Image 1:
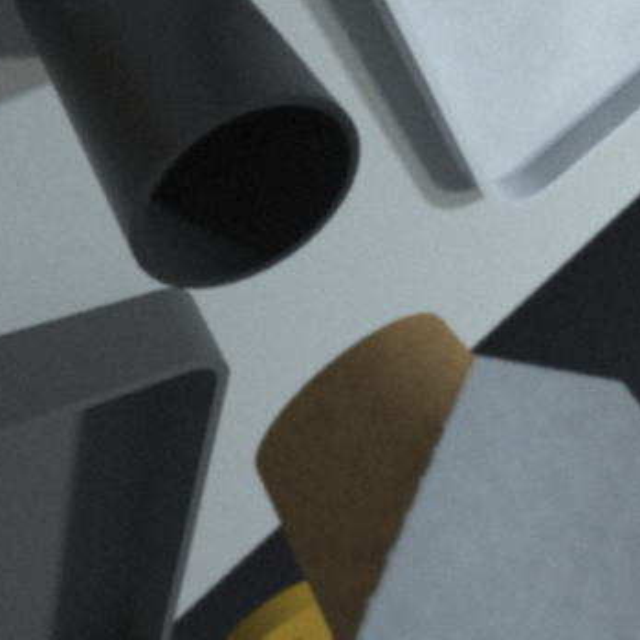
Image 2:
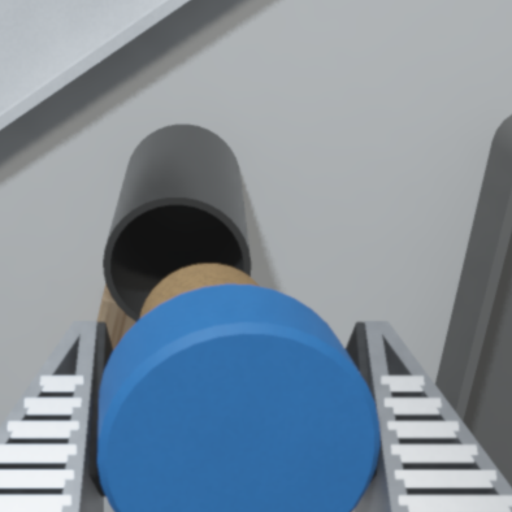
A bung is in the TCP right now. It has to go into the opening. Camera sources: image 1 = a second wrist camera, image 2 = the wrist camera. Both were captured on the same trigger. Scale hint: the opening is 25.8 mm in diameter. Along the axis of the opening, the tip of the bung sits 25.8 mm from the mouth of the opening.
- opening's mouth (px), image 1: (254, 194)
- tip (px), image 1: (356, 394)
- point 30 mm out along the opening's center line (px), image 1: (383, 392)
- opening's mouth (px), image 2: (177, 268)
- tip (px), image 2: (206, 328)
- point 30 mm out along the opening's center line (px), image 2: (171, 342)
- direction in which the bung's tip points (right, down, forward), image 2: [-0.11, -0.38, 0.92]
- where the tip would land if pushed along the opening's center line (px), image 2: (206, 266)
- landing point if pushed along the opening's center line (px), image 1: (252, 228)
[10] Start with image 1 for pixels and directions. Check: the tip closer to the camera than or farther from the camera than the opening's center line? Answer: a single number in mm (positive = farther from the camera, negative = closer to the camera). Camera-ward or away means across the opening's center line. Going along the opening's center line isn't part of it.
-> 5.2
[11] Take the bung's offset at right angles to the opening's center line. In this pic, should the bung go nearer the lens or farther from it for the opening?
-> Nearer
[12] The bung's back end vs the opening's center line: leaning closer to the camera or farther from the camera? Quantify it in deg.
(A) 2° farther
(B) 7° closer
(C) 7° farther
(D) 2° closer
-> C
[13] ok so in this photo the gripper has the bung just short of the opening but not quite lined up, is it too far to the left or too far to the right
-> too far to the left
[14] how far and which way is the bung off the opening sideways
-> 2.2 mm left
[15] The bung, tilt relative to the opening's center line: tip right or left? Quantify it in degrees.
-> 1° left
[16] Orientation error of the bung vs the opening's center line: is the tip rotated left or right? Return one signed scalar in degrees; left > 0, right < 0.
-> 1
